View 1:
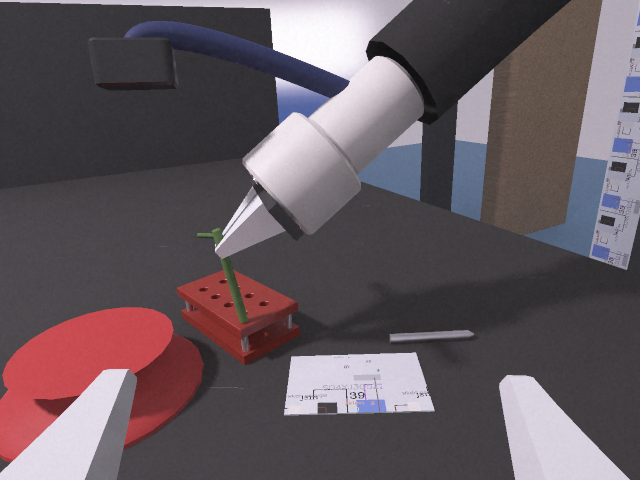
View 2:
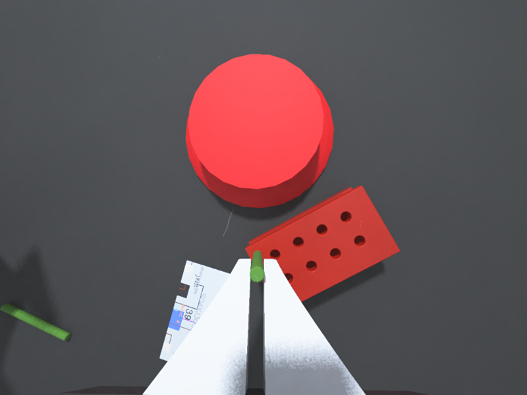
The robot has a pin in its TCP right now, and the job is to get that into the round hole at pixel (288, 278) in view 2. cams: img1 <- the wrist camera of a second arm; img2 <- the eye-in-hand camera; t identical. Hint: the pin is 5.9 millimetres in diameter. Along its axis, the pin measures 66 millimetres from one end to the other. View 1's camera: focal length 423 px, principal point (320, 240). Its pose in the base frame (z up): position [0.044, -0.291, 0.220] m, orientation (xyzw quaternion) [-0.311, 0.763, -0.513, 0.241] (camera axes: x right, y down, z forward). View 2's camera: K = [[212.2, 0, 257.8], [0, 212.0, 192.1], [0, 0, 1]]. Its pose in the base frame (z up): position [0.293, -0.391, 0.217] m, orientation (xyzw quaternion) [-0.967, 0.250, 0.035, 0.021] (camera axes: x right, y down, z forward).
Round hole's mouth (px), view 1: (264, 303)
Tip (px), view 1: (244, 321)
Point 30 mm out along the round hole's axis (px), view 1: (260, 266)
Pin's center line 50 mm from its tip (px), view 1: (223, 253)
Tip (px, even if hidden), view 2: (257, 254)
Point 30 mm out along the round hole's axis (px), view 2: (291, 299)
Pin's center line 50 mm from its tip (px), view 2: (257, 267)
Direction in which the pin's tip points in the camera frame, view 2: [0.00, 0.17, 0.98]
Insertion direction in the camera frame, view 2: [0.08, 0.02, 1.00]
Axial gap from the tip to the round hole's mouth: 0.6 mm
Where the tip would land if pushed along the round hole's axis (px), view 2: (257, 254)
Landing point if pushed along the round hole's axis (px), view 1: (244, 322)
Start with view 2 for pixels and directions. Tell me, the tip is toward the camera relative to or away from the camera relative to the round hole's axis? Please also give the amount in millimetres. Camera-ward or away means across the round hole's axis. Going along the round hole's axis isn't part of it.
Toward, 15.3 mm
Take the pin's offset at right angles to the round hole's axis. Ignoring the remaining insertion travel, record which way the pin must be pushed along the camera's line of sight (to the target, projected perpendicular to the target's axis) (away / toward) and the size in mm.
Away, 15.3 mm
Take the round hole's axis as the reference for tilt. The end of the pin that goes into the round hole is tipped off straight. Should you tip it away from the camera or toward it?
toward
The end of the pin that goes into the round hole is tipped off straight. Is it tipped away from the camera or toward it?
away
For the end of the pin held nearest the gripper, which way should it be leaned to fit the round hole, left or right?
left
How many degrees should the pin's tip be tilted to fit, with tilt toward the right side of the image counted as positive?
4°
